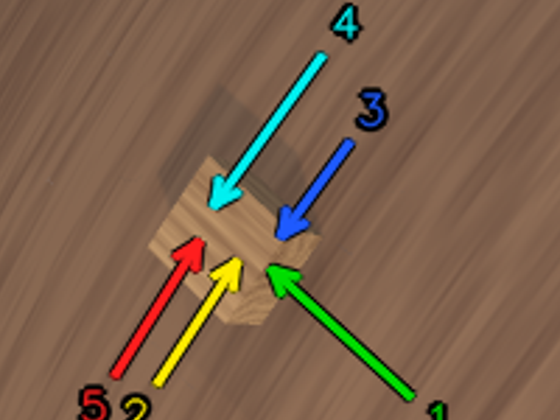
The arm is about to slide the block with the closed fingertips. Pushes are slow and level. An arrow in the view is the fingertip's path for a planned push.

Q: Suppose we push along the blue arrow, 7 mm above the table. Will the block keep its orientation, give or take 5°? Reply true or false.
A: false
